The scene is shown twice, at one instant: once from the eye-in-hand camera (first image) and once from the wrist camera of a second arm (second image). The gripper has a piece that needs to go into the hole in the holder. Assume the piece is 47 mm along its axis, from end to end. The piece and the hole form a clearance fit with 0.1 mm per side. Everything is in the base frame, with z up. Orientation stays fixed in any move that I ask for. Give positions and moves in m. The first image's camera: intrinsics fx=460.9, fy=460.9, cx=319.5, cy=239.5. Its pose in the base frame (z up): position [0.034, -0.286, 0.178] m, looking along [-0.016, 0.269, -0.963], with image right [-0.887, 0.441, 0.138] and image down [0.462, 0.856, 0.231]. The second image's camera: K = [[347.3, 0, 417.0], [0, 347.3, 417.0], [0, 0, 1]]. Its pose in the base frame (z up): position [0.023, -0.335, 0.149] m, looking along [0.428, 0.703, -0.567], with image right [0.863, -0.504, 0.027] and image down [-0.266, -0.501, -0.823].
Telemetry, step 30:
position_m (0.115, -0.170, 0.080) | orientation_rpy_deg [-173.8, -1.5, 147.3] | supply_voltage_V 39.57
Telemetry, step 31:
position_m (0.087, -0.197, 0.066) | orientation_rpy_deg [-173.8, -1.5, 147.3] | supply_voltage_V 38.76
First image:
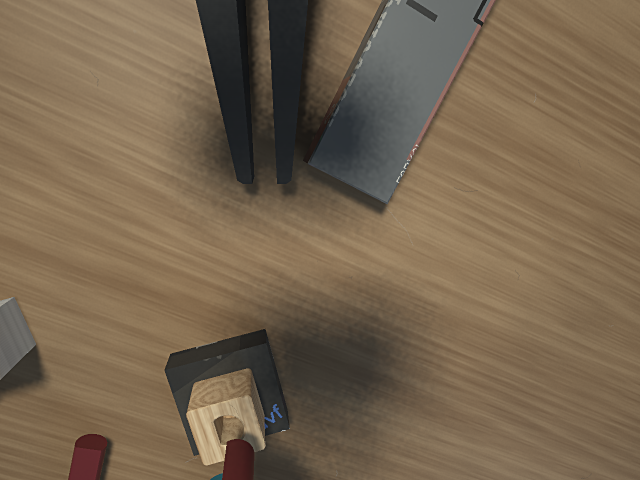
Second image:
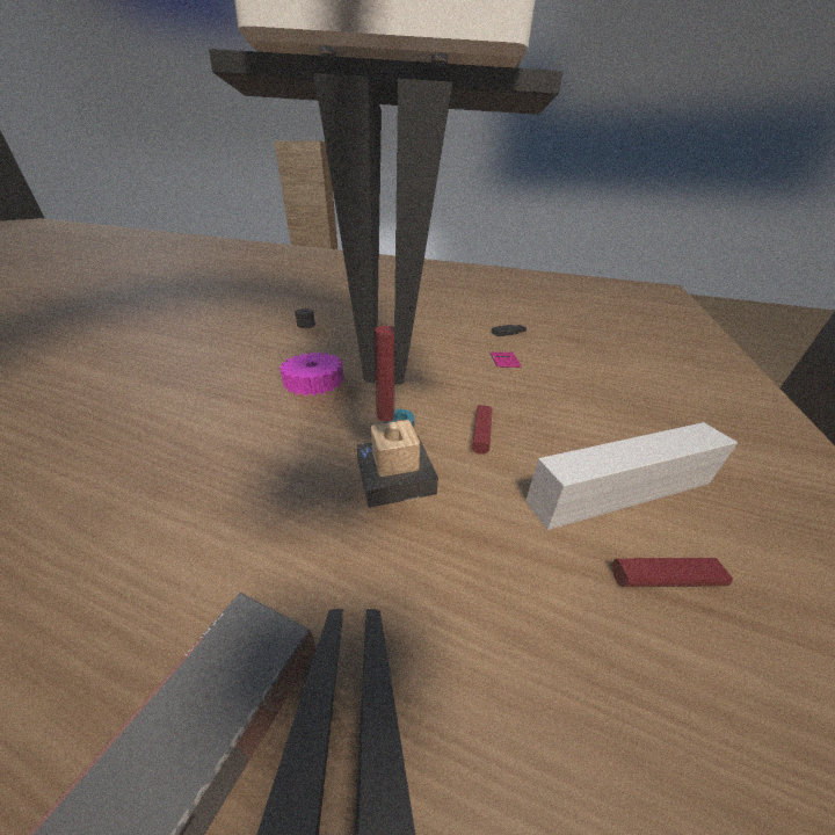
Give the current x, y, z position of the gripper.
(0.087, -0.197, 0.066)
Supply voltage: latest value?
38.76 V
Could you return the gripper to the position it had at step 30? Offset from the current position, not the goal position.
(0.028, 0.027, 0.014)
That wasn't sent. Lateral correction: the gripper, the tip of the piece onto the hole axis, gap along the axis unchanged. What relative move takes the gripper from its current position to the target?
(0.003, -0.002, 0.000)
